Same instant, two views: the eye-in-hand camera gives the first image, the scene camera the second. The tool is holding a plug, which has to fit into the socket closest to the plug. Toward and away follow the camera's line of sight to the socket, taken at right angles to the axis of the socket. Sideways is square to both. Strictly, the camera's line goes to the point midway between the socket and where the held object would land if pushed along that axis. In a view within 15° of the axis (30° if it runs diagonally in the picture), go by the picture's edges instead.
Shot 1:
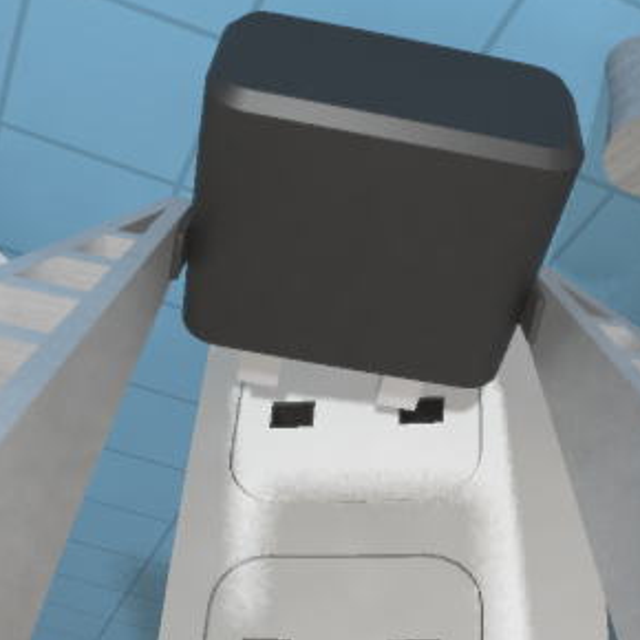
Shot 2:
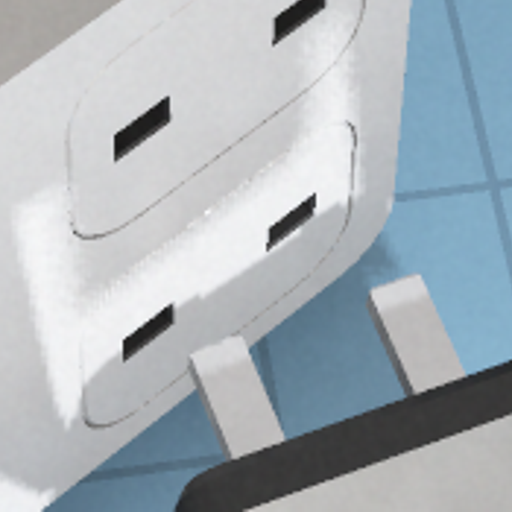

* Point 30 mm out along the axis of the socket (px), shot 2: (398, 454)
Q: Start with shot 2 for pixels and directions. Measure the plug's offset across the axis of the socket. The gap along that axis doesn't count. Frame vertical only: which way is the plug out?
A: Toward the top
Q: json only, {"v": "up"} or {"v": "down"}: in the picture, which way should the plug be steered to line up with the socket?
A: {"v": "down"}
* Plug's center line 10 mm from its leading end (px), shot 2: (336, 394)
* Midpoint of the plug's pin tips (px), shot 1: (326, 388)
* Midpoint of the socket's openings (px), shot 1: (356, 412)
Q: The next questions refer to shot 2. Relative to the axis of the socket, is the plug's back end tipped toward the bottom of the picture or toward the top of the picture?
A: Down
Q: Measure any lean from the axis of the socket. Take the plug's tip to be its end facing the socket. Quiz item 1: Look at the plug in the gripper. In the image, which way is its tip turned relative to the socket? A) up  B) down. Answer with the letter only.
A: A
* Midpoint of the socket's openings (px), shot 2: (220, 276)
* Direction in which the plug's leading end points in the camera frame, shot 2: [-0.37, -0.81, 0.46]
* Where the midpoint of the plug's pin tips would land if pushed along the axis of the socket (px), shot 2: (238, 252)
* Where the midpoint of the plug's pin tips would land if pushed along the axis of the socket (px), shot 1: (339, 424)
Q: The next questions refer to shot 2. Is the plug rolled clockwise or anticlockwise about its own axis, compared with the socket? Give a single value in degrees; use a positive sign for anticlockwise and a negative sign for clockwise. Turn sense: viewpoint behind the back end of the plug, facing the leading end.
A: 0.0
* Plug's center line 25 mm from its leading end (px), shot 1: (353, 275)
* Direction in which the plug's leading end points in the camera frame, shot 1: [-0.22, 0.77, 0.60]
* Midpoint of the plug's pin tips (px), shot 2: (302, 316)
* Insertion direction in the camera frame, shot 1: [0.12, 0.70, 0.71]
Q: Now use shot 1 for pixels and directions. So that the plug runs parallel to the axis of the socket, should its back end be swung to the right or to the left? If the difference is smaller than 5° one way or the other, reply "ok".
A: Left
